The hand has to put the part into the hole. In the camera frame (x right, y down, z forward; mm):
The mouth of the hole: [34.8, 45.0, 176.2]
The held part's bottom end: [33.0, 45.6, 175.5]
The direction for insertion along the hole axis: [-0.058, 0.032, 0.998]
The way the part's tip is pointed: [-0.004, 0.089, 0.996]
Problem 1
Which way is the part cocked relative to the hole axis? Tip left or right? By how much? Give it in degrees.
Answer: Right, 3 degrees
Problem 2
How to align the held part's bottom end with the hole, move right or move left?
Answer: Right
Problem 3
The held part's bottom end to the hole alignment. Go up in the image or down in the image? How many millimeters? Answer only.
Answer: Up, 0.6 mm
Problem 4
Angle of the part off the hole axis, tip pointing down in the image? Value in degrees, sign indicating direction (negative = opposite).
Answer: +3
